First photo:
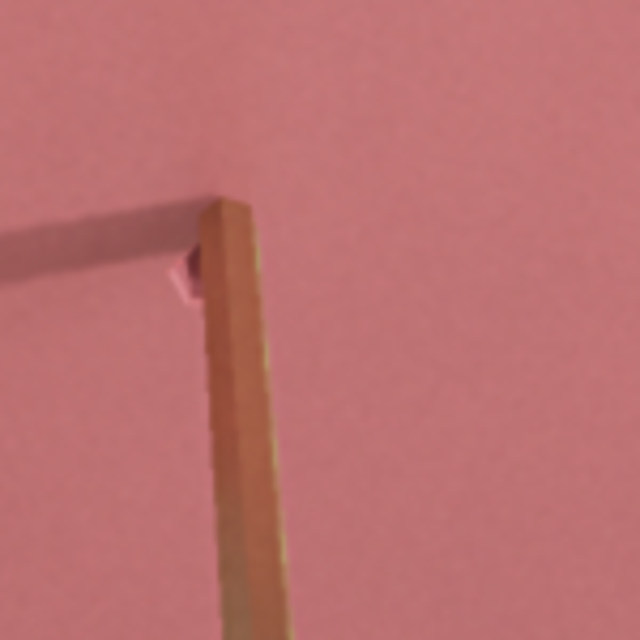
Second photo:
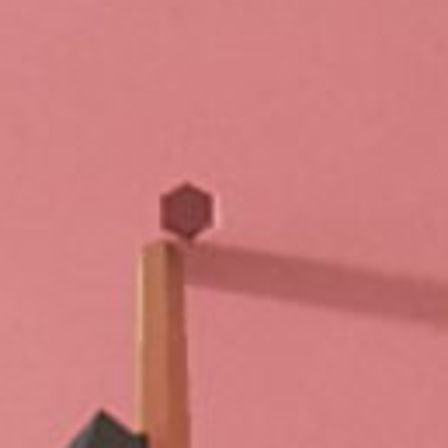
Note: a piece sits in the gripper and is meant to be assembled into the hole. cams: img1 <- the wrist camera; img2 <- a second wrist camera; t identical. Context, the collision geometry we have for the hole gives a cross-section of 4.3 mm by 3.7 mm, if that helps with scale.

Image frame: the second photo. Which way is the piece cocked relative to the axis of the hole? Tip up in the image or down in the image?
up
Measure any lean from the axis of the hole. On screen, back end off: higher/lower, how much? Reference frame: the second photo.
Lower, 6°
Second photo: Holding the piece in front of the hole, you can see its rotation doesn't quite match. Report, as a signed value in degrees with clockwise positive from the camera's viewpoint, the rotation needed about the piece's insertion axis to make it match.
-11 degrees
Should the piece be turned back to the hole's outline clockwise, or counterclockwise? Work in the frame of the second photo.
counterclockwise
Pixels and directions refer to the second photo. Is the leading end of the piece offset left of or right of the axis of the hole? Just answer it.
left
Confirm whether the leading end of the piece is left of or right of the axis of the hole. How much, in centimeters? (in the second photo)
left, 0.20 cm
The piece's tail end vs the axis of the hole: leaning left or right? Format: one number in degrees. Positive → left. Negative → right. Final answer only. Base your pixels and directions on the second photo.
1
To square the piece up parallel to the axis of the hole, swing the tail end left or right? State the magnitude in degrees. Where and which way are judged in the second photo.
right, 1°
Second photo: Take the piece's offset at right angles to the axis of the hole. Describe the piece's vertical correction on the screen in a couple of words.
Move it up
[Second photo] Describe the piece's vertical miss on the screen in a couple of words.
Too far down
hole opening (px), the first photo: (213, 276)
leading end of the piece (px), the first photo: (227, 221)
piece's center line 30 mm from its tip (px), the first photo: (253, 576)
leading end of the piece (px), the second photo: (161, 259)
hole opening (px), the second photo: (189, 212)
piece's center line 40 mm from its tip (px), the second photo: (163, 439)
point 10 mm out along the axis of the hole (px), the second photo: (195, 232)
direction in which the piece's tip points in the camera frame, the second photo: [0.12, -0.29, 0.95]
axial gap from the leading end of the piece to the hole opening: 0.03 cm
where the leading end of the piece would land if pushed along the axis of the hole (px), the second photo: (160, 258)
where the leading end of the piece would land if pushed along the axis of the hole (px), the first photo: (227, 217)
